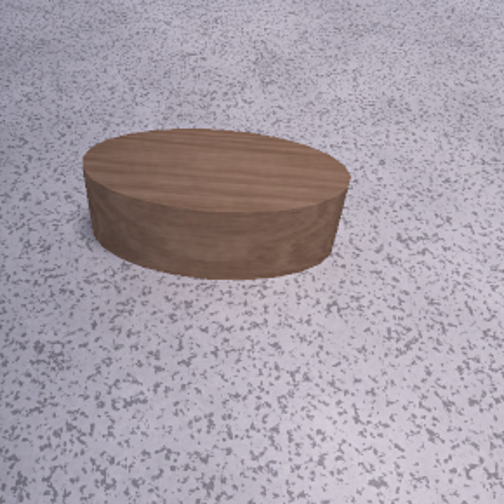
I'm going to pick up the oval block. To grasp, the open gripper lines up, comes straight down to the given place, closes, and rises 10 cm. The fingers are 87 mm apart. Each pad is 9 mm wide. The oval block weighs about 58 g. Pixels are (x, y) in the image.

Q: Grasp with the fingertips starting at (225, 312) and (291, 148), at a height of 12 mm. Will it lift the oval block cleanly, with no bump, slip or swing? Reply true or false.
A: true
